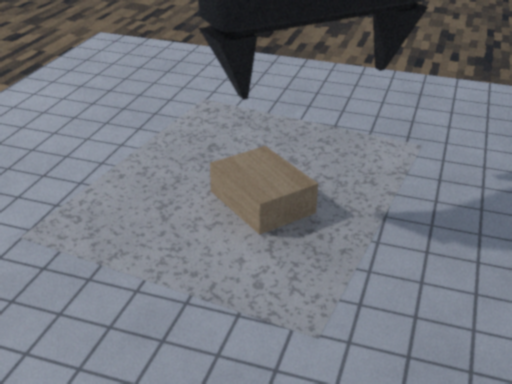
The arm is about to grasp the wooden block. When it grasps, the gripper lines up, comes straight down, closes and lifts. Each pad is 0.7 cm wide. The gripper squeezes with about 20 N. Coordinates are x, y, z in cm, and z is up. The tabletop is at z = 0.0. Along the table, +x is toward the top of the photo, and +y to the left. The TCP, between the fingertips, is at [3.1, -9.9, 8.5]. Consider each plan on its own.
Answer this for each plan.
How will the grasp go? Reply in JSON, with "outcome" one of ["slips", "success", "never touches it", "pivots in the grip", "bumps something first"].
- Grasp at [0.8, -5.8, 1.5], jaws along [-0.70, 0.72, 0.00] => {"outcome": "success"}
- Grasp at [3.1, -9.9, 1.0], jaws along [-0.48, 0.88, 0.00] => {"outcome": "bumps something first"}
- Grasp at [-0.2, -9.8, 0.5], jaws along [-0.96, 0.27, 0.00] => {"outcome": "slips"}
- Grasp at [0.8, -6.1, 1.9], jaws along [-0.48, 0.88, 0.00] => {"outcome": "success"}
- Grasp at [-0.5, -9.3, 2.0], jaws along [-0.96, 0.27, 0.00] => {"outcome": "slips"}
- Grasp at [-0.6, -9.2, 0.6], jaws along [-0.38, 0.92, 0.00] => {"outcome": "success"}
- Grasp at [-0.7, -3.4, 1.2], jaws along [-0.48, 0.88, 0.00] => {"outcome": "bumps something first"}
